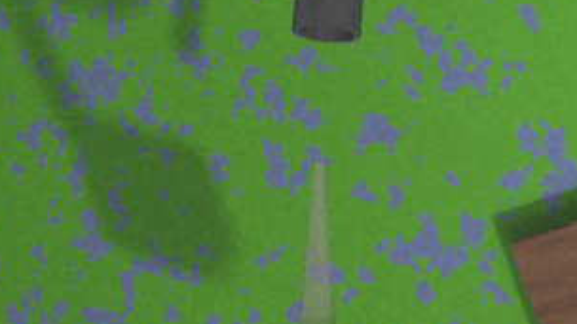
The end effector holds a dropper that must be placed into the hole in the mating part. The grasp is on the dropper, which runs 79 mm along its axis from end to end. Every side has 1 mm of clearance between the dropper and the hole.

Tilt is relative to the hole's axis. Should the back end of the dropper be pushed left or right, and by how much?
Left, 2°

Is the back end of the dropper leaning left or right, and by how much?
Right, 2°

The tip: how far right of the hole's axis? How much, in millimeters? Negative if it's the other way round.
0.4

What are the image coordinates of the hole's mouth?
[326, 33]

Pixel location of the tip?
[319, 161]

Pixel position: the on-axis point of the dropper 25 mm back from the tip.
[317, 312]

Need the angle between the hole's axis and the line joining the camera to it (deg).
75 deg

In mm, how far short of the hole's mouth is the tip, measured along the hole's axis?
21.8 mm

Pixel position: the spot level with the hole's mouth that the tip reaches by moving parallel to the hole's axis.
[328, 35]

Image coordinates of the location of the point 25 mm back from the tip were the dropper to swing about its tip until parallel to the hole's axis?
[312, 312]
